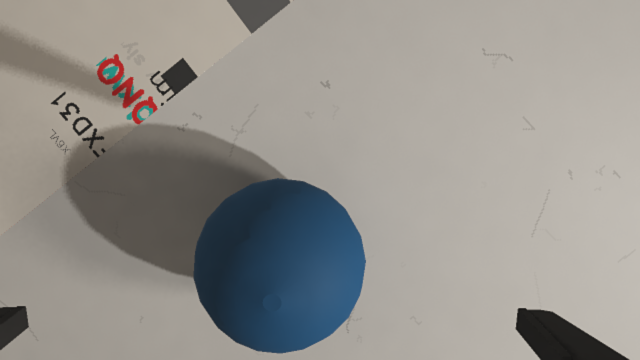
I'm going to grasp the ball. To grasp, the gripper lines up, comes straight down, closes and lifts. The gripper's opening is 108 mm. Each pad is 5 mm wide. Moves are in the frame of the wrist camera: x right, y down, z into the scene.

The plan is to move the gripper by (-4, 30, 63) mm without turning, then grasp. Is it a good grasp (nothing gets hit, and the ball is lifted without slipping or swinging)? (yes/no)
no

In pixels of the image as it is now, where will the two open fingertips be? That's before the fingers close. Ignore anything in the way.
(130, 344) and (427, 345)

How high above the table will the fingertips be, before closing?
38 mm
